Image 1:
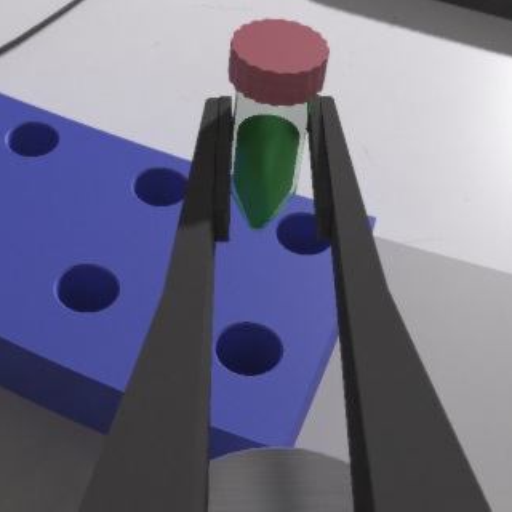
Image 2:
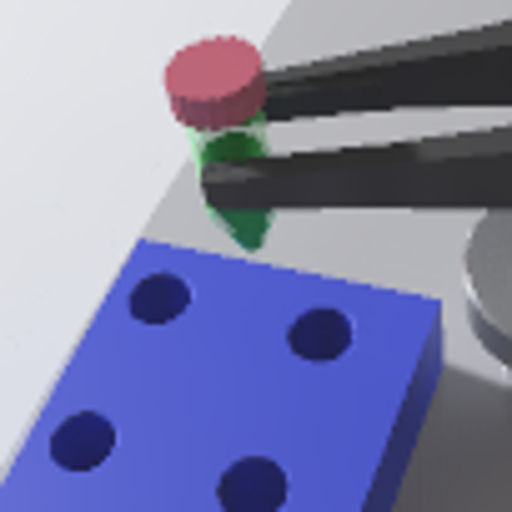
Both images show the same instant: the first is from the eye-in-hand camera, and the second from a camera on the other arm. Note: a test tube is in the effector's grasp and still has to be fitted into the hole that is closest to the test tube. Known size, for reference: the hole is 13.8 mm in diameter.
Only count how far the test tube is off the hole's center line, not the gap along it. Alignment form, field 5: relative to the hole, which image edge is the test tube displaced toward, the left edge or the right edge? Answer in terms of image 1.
Left edge

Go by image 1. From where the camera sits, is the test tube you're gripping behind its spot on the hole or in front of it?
Behind

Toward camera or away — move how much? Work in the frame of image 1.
9 mm toward the camera.

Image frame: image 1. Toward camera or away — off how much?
9 mm away from the camera.
